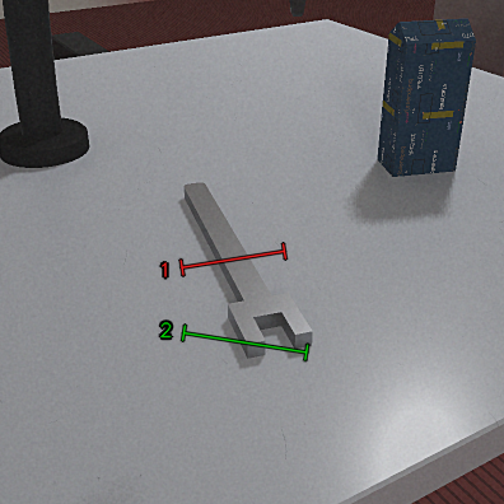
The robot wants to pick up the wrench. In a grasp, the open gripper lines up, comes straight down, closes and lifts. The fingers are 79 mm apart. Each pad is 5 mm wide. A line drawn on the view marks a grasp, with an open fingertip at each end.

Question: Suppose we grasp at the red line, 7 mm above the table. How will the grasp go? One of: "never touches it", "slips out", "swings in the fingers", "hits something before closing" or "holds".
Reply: holds
